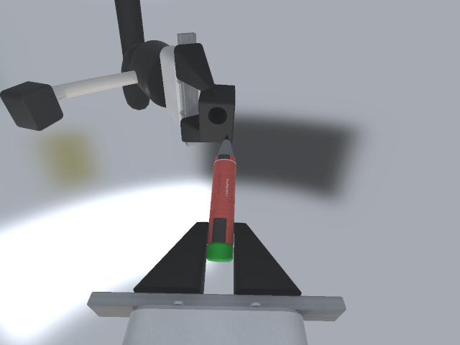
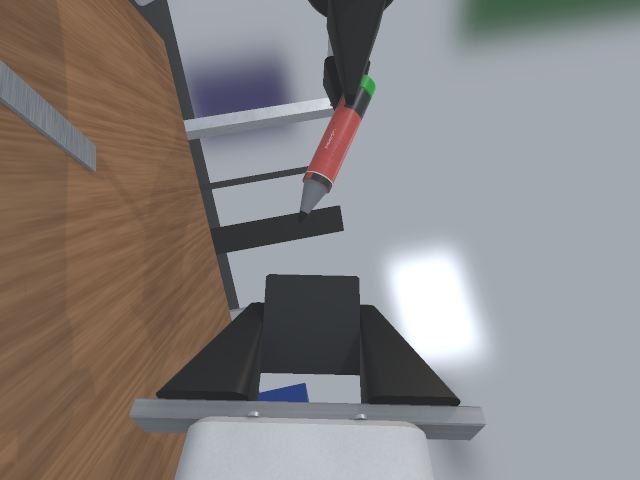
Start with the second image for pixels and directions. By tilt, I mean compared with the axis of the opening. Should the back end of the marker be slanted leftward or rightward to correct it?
It should be slanted leftward.
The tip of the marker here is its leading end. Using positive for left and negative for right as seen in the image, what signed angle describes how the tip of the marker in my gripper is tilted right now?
22°
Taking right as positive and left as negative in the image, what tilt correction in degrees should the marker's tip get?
22°
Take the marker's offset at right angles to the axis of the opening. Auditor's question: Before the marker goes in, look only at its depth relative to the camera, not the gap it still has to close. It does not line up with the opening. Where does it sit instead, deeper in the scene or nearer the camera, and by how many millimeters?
Deeper in the scene, 8.5 mm
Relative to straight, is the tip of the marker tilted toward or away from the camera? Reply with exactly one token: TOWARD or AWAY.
AWAY
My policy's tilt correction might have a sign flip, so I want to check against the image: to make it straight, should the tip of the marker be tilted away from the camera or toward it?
The tip should be tilted toward the camera.
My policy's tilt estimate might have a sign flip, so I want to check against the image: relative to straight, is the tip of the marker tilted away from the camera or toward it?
The tip is tilted away from the camera.
